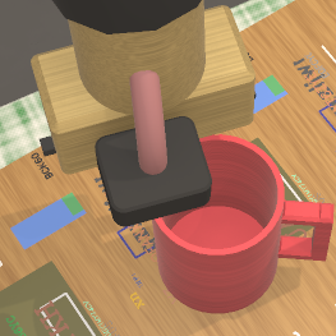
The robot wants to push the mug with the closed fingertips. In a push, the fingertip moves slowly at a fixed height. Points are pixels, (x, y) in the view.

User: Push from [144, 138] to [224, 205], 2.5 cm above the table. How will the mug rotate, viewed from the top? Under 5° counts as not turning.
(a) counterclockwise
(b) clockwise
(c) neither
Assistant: b
